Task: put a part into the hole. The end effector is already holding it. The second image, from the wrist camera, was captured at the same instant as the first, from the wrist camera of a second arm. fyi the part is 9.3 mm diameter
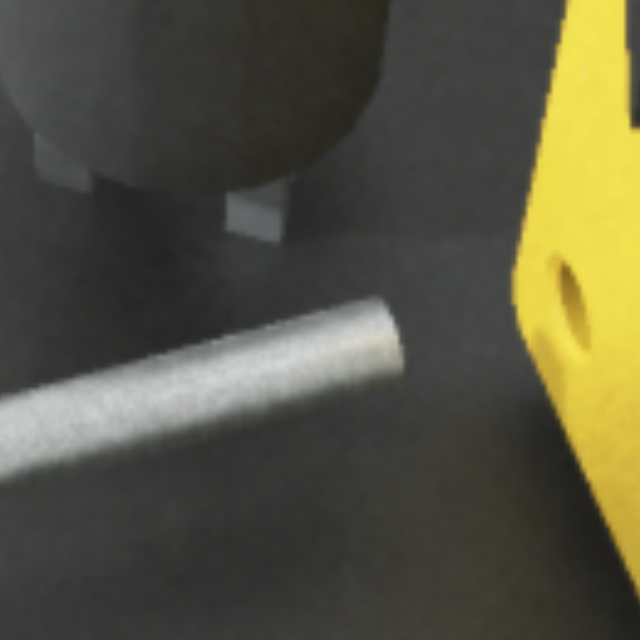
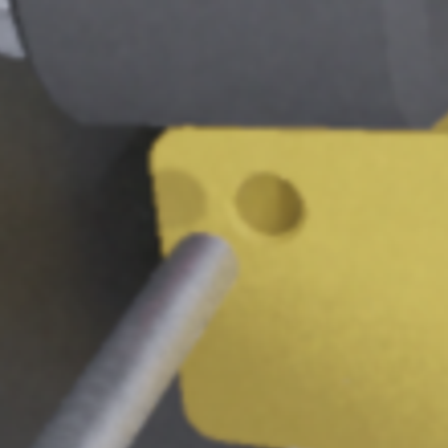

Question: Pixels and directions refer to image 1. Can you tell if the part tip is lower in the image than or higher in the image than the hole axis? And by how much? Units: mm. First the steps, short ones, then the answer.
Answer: Tip at [387, 341], hole at [568, 309]
Gap along the axis ≈ 18.5 mm
Pushed straight in, it lands at [556, 294]
Its miss has a component of 17.2 px toward the top of the picture
Scale that way ≈ 9.85 px/mm
Offset = 17.2 / 9.85 = 1.7 mm
=> 1.7 mm higher
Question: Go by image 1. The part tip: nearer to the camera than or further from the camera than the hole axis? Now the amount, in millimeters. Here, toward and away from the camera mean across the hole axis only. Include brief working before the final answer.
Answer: Image 1: tip at [387, 341], hole at [568, 309]
Image 2: tip at [204, 262], hole at [265, 209]
Let g be the gap along the axis, d the offset away from image 1's camera, and s the offset downward in image 1
s ≈ -1.8 mm
In image 1 it looks 18.4 mm out along the axis: 0.95 g + 0.3 d = 18.4
In image 2 it looks -2.7 mm across the axis (right is positive): -1.0 d + 0.06 s = -2.7
Solving: g = 18.5 mm, d = 2.6 mm
=> 2.6 mm further
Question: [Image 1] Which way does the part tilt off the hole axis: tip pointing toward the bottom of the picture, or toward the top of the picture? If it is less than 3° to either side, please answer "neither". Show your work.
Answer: Tip at [387, 341]
30 mm back along its center line: [104, 418]
If it were straight, that would be at [104, 418]
The difference has a component of 0.0 px toward the top of the picture
At about 10.13 px/mm, that's 0.0 / 10.13 = 0.0 mm
Its rear end leans asin(0.0 / 30) = 0° that way
=> neither
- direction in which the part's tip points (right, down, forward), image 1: [0.94, -0.28, 0.20]
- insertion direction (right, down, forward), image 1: [0.94, -0.28, 0.20]
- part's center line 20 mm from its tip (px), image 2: [145, 350]
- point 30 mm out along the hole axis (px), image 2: [184, 331]
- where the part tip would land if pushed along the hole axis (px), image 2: [254, 190]
